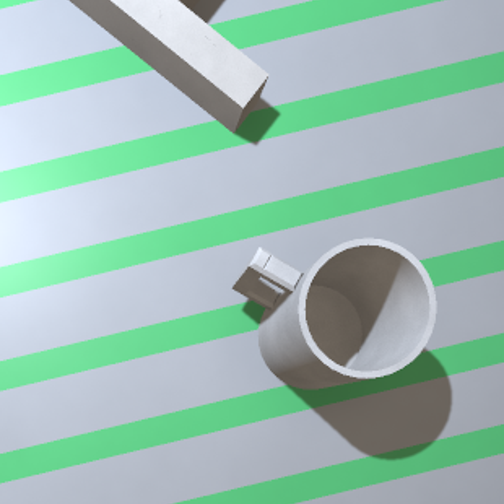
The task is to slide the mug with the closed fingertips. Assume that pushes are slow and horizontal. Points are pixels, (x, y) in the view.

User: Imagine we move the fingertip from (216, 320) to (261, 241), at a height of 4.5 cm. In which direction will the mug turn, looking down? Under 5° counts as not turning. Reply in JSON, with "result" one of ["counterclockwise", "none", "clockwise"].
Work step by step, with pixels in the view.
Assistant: In the view, it goes mostly up.
The center of mass is at (323, 320). Projected to the push's height, it's at (330, 316).
The push's line passes left of the center of mass.
Pushing up, left of the center of mass, turns it clockwise.
Answer: {"result": "clockwise"}
